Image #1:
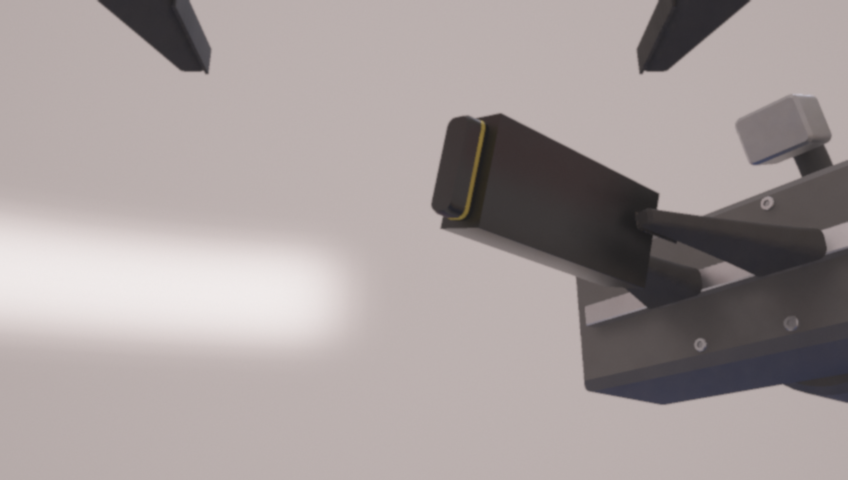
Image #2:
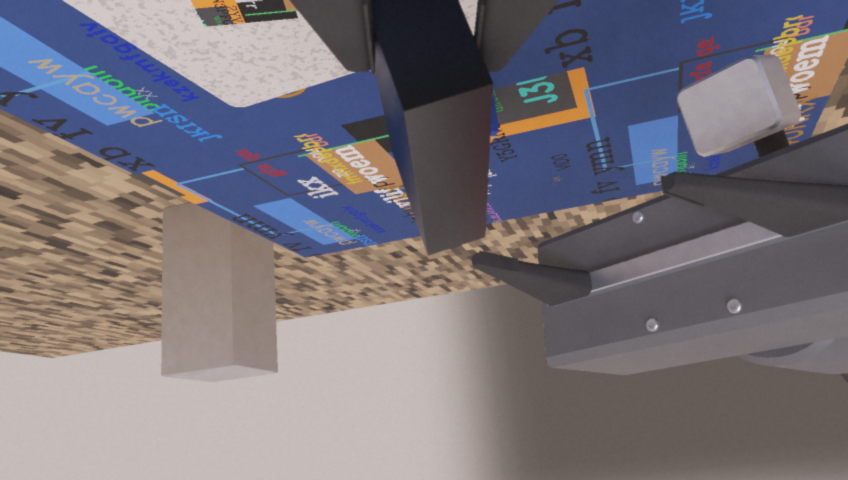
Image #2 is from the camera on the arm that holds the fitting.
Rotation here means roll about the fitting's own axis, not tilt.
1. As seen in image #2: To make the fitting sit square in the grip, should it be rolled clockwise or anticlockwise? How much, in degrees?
clockwise, 18 degrees
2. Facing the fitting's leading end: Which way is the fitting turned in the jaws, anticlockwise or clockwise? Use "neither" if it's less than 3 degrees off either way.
clockwise
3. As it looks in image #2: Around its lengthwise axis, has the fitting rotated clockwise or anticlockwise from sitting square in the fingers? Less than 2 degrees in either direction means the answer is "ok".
anticlockwise
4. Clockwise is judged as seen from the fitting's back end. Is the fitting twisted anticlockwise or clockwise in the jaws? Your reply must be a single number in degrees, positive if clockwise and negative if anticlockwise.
-18
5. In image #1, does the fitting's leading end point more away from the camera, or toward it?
toward
